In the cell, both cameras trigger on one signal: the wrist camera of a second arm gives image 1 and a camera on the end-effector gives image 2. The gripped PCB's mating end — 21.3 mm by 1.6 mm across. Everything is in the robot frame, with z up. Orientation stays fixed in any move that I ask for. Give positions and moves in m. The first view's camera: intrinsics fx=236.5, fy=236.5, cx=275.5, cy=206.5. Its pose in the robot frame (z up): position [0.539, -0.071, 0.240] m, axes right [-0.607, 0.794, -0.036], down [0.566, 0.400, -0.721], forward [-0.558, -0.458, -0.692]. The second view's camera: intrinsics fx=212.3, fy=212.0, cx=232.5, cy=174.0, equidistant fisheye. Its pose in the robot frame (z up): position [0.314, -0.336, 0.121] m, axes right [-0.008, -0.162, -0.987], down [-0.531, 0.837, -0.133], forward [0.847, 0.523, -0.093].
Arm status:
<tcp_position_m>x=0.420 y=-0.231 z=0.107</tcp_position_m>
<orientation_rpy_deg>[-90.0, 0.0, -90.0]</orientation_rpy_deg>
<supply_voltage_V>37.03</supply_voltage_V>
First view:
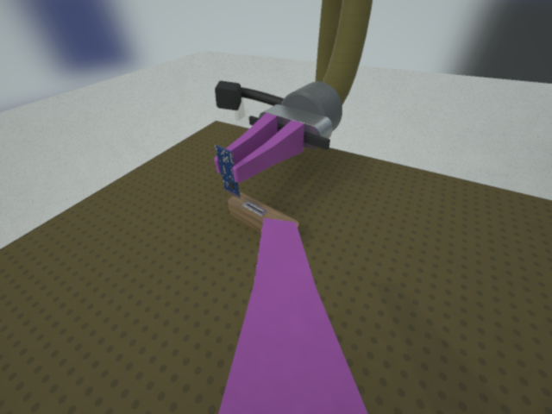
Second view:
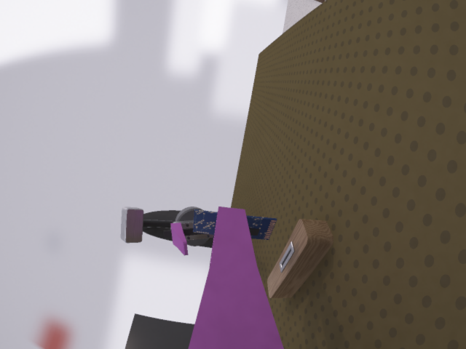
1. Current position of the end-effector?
x=0.420 y=-0.231 z=0.107
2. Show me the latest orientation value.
[-90.0, 0.0, -90.0]
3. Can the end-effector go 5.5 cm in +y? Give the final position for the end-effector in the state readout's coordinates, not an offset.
x=0.420 y=-0.176 z=0.107
